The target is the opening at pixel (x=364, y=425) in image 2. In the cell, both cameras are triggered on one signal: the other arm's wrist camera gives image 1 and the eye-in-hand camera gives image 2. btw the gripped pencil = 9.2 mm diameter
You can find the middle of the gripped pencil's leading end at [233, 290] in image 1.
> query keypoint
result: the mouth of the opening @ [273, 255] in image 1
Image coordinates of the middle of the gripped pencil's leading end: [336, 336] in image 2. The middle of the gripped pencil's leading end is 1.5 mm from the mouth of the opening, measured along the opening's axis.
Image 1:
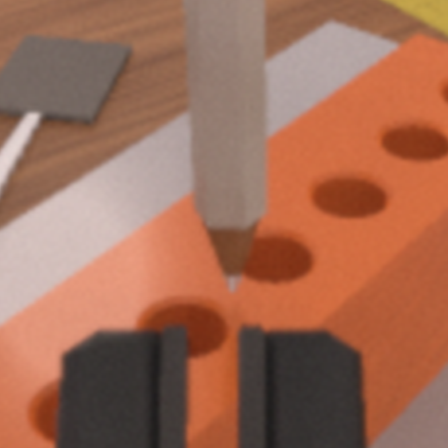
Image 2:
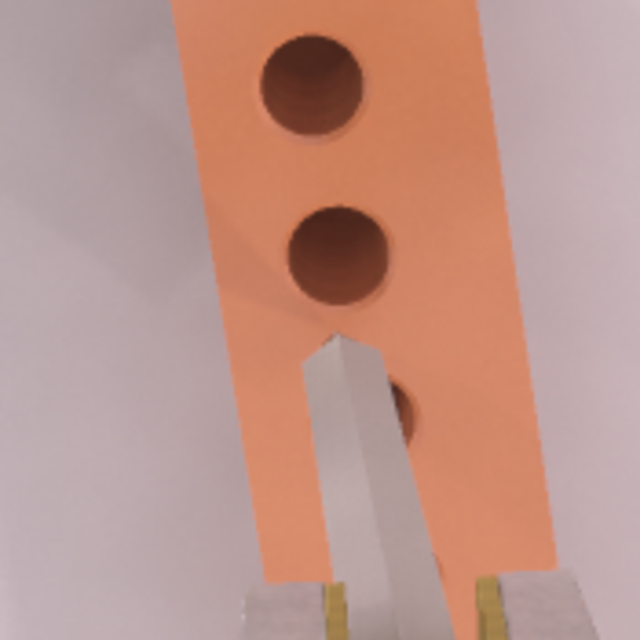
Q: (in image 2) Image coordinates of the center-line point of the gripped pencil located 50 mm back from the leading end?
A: [379, 551]
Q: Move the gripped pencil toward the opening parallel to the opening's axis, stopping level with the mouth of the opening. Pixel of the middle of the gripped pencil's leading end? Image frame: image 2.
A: [335, 331]
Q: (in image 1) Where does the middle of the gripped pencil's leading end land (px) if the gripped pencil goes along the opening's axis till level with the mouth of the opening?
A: [233, 298]
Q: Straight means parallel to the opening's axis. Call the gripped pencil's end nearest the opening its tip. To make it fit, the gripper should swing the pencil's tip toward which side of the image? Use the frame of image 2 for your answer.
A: Right
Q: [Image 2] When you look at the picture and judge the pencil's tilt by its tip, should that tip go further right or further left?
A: The tip should go further right.
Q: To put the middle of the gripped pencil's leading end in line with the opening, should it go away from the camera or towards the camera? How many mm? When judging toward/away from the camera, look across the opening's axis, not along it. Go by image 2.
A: away, 11 mm
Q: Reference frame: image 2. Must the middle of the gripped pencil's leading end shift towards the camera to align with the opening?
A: no
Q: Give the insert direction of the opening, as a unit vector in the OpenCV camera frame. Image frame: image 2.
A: [-0.02, -0.12, 0.99]
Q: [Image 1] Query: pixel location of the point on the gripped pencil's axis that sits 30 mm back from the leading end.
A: [226, 79]
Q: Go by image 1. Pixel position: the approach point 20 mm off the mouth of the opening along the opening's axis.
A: [276, 127]
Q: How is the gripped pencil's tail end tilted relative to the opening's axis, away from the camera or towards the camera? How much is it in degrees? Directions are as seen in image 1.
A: away, 3°
